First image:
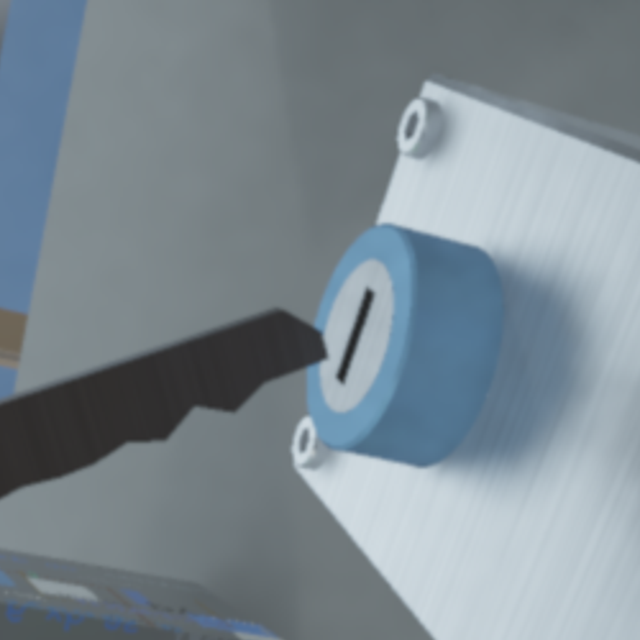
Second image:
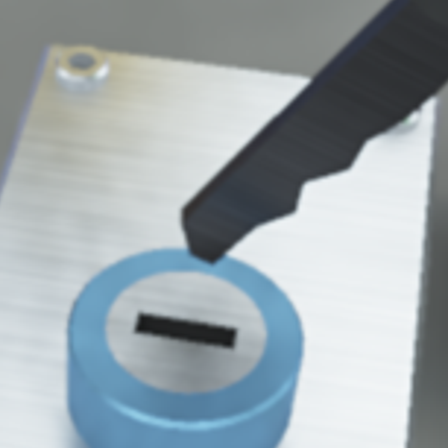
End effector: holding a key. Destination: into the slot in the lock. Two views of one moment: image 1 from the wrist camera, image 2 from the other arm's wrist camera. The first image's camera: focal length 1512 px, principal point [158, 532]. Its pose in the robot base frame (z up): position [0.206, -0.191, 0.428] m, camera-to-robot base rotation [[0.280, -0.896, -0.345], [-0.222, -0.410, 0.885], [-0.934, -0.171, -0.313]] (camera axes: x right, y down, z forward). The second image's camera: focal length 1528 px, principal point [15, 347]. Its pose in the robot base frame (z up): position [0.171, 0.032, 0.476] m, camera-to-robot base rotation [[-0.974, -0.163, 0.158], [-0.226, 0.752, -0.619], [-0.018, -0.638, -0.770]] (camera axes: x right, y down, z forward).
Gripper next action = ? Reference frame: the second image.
Swing the key's back end 31° left, pivoting on its tip. Turn it 10° clockwise, as seen from its back end. Shift the key 1 mm left and 5 mm closer to the camera. Then slide it straight in.

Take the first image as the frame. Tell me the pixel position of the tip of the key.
[322, 343]

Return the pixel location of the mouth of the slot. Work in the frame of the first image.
[355, 336]

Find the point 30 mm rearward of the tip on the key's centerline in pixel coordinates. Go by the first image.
[11, 448]

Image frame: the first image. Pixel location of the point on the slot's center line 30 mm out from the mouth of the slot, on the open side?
[55, 265]

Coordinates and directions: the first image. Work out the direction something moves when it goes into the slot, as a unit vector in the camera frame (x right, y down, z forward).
[0.93, 0.17, 0.31]

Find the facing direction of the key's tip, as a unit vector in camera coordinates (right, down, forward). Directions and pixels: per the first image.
[0.94, -0.33, 0.13]

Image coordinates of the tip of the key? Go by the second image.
[201, 252]

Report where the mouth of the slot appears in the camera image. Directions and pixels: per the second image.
[185, 330]

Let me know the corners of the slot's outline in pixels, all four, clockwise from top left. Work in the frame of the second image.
[138, 311], [238, 328], [234, 349], [133, 333]

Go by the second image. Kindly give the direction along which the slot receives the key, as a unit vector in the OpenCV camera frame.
[0.02, 0.64, 0.77]

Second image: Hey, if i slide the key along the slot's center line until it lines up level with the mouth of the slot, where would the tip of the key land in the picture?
[197, 290]

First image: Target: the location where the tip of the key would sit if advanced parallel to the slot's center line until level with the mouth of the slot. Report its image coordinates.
[373, 355]

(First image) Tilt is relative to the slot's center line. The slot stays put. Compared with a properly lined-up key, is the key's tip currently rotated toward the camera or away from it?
The tip is rotated 5° toward the camera.
